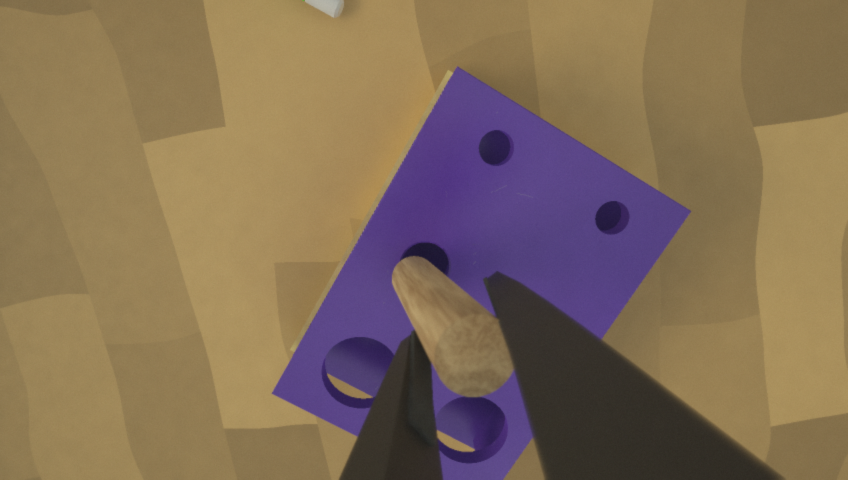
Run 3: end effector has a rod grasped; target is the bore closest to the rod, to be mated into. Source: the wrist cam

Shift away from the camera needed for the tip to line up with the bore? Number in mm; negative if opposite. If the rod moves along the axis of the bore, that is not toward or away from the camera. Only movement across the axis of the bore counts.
-3
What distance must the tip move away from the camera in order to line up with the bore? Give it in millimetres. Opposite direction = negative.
-3
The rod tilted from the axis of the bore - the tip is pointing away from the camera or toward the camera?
Away
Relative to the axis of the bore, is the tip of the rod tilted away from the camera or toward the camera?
Away
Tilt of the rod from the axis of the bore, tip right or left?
Left
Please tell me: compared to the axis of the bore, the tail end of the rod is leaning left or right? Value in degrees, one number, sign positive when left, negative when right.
-8.3
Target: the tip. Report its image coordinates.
[414, 278]
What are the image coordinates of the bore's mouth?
[425, 266]
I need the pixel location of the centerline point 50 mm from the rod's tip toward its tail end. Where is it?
[441, 312]
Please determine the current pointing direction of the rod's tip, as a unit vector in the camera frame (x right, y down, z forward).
[-0.16, -0.09, 0.98]
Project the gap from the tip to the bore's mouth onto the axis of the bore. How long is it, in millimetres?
4 mm
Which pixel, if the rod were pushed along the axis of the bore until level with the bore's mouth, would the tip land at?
[414, 275]
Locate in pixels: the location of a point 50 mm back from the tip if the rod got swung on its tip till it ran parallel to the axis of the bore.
[411, 338]
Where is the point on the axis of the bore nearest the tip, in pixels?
[425, 269]
